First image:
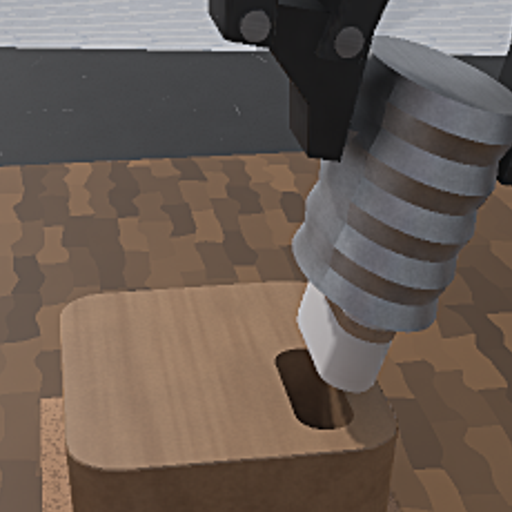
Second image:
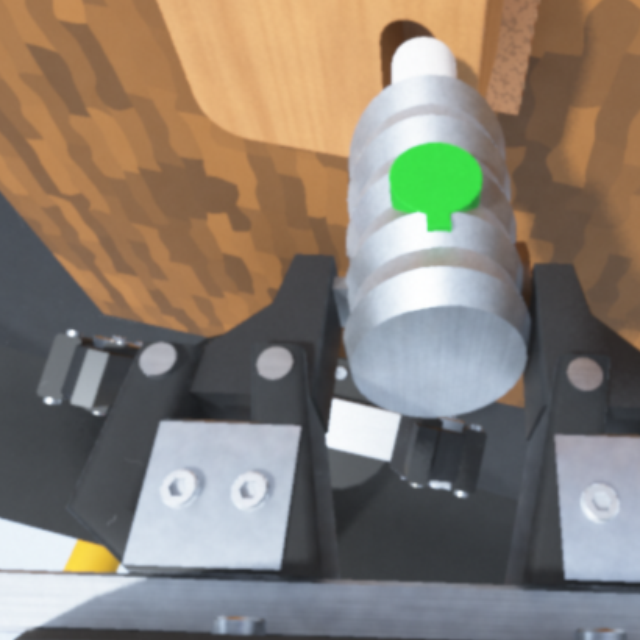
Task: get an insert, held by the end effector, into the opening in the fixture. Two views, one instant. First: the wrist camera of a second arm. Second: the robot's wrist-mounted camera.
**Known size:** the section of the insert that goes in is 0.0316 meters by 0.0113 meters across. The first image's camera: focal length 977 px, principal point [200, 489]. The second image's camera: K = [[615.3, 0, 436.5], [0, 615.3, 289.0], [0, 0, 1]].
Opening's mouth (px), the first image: [312, 386]
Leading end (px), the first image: [332, 351]
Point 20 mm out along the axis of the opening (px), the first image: [318, 297]
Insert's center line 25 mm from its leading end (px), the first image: [376, 238]
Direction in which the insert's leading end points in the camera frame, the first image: [-0.26, 0.77, 0.58]
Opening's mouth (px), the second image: [409, 90]
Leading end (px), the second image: [423, 104]
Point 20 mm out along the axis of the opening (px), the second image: [384, 160]
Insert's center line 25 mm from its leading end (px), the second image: [429, 206]
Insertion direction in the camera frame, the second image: [0.22, -0.83, 0.52]
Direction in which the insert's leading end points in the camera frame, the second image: [-0.05, -0.86, 0.51]
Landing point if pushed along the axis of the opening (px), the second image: [430, 83]
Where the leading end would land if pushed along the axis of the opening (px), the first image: [330, 378]
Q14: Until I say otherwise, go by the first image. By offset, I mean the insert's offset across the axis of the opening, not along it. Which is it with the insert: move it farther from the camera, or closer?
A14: Move it closer to the camera, 4 mm.
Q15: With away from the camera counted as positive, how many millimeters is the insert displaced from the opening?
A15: 4 mm
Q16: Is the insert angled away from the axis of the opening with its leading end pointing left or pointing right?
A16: Left
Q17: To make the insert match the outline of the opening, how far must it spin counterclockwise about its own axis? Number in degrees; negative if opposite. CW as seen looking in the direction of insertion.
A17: 0
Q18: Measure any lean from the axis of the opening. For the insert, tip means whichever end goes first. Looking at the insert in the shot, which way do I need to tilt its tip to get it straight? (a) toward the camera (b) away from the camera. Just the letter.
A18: b
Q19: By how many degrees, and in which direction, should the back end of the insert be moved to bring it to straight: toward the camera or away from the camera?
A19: 3°, toward the camera
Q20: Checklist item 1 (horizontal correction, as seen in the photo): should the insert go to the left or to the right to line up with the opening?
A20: Left
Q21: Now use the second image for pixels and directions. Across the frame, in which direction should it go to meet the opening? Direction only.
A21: left
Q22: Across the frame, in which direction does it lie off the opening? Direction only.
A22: right
